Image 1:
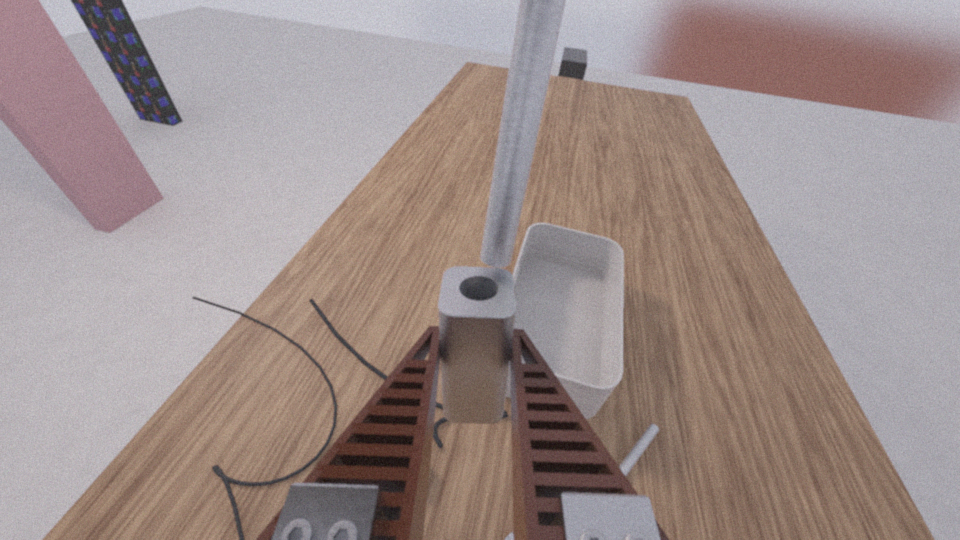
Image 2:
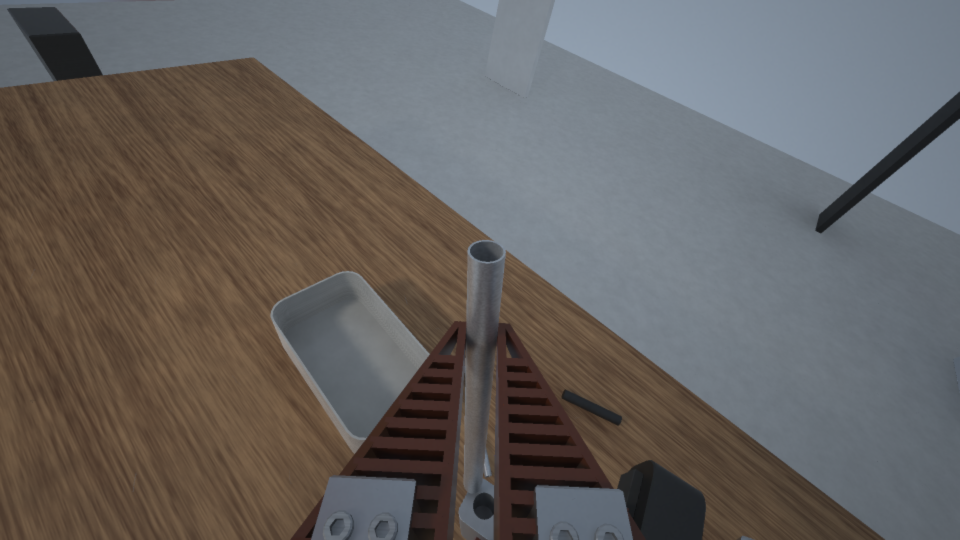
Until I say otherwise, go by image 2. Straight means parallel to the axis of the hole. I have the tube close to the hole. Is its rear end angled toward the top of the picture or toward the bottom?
Top

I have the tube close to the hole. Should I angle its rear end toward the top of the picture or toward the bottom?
Bottom

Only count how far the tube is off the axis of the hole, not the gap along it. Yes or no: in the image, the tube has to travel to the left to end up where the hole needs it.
No

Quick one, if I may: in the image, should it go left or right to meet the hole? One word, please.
right

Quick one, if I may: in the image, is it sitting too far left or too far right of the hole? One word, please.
left

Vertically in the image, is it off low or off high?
High

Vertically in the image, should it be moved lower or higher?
Lower
